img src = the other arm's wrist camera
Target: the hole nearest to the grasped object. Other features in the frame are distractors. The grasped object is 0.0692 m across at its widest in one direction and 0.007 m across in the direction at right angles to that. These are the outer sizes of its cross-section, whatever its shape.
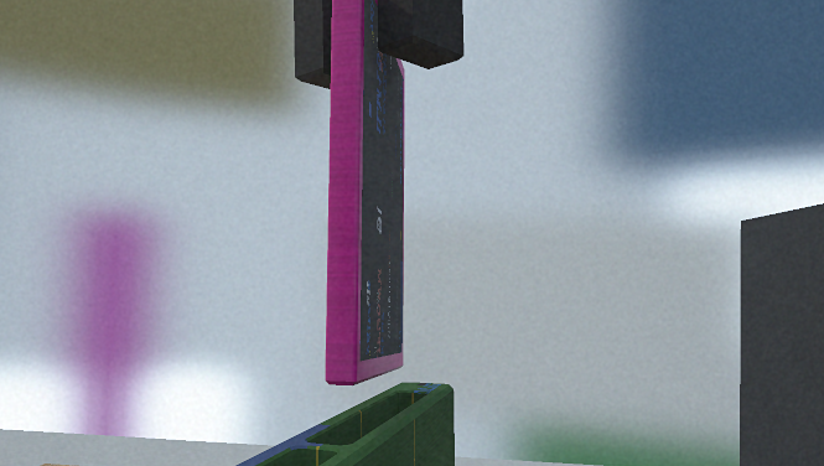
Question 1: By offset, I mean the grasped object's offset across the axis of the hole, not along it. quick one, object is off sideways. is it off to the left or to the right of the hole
to the left
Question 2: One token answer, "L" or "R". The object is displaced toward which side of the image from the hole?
L
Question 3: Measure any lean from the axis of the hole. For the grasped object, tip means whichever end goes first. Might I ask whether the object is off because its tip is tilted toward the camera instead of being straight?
Yes
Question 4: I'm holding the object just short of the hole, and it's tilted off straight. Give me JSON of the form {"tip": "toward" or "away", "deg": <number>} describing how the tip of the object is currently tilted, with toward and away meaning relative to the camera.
{"tip": "toward", "deg": 3}
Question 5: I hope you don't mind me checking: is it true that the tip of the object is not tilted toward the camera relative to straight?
No
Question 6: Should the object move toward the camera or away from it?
toward
